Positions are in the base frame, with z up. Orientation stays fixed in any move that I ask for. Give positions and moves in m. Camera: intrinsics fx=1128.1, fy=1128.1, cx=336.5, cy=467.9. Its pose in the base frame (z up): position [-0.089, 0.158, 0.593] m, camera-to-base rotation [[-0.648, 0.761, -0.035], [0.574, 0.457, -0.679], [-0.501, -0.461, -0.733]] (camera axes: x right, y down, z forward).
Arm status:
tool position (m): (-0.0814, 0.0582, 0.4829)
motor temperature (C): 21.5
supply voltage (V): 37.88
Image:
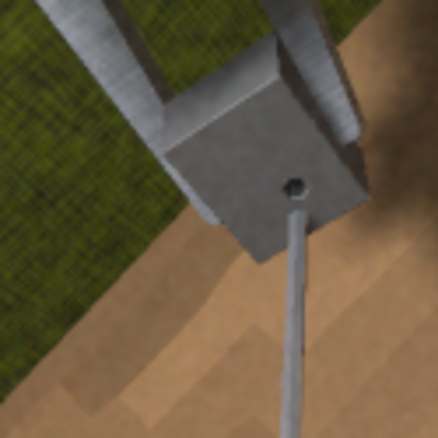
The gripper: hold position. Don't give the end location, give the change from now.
(0.0000, 0.0000, 0.0000)

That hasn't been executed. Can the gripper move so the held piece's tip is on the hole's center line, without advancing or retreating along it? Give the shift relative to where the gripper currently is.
(-0.0024, 0.0007, 0.0046)
